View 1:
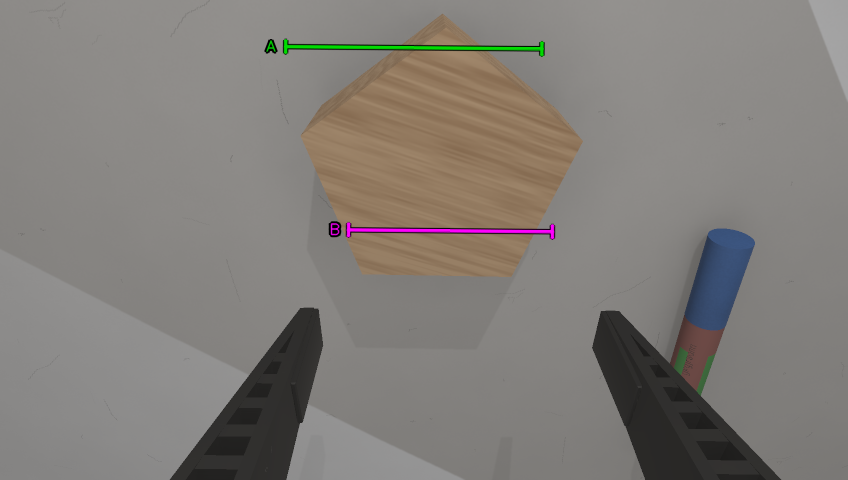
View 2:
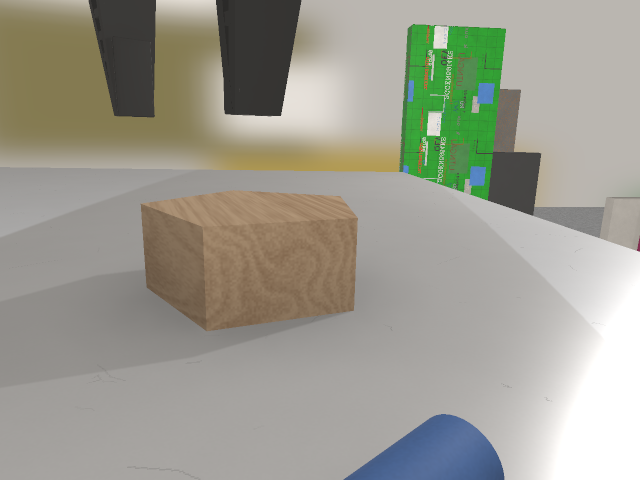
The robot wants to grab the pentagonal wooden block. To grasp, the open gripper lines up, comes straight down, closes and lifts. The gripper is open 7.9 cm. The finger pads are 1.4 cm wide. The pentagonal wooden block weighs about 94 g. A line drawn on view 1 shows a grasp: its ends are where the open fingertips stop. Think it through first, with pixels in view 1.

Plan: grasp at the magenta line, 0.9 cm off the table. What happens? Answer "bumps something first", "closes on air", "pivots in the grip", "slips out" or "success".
Open fingertips: (348, 229) and (552, 231)
Way in: clear.
The fingers overlap it by 2.5 cm from their tips.
Width at the pads: 5.7 cm
Once gripped, the pads press on it about 20° from head-on.
Weight: about 94 g
Center of mass: (439, 160), 3.3 cm horizontally from the middle of where it's gripped
The pads can hold that.
Answer: success
